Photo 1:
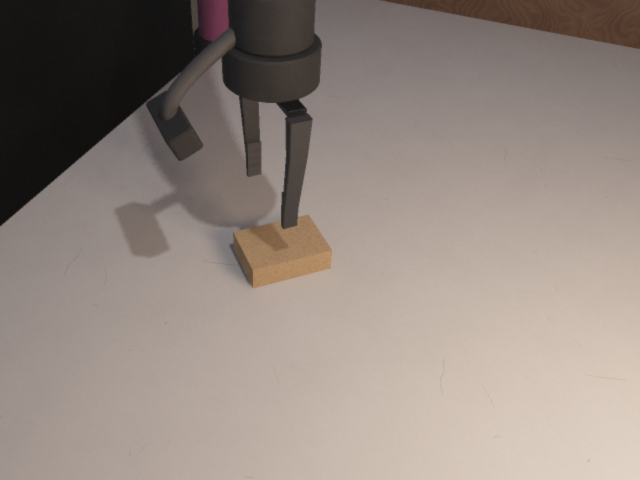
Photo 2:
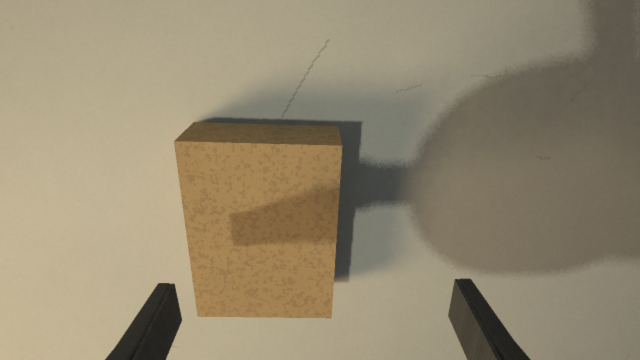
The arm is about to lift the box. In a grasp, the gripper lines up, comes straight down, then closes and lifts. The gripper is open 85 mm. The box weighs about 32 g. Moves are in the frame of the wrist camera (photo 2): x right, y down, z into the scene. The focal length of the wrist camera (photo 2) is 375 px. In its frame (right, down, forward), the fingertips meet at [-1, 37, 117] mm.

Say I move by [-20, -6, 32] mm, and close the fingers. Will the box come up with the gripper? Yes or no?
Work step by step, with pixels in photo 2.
Open fingertips: [158, 260] and [373, 257]
Their height above the table: 32 mm
Way in: clear.
Between the pads: nothing. They close 7 mm short of it.
Answer: No

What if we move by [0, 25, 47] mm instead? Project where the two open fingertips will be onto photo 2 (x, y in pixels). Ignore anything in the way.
[219, 324] and [413, 320]

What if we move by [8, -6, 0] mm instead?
[205, 282] and [476, 278]
